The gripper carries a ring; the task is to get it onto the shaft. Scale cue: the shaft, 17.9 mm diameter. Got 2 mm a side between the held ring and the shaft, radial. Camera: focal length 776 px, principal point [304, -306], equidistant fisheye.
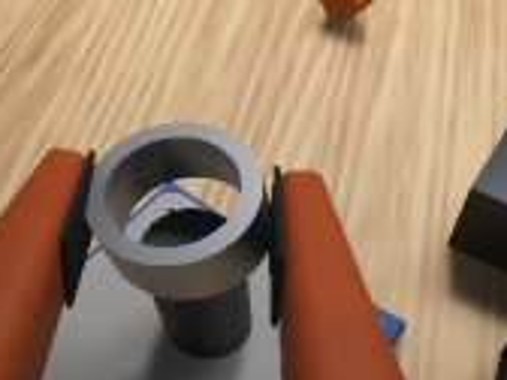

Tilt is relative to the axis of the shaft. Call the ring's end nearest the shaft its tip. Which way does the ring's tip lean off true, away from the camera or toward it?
Toward
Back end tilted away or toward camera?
away
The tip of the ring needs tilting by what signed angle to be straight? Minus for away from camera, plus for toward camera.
-6°
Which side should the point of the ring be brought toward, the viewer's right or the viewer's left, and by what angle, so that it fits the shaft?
The viewer's left, 7°
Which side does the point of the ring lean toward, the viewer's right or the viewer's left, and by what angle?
The viewer's right, 7°
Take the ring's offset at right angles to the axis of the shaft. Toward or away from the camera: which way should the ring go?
Toward the camera
